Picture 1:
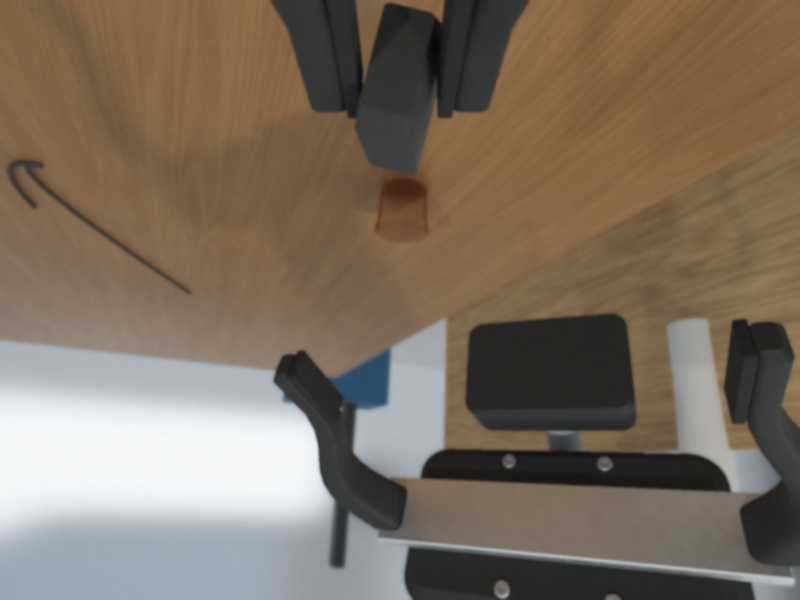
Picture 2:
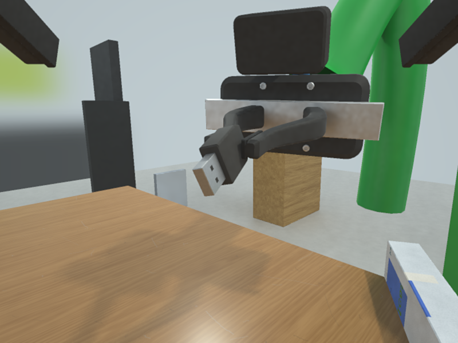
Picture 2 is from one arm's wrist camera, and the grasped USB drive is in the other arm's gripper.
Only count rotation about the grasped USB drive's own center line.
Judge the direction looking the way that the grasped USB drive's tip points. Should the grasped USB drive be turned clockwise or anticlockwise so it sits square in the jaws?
Anticlockwise
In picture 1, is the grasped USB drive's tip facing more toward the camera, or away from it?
Away
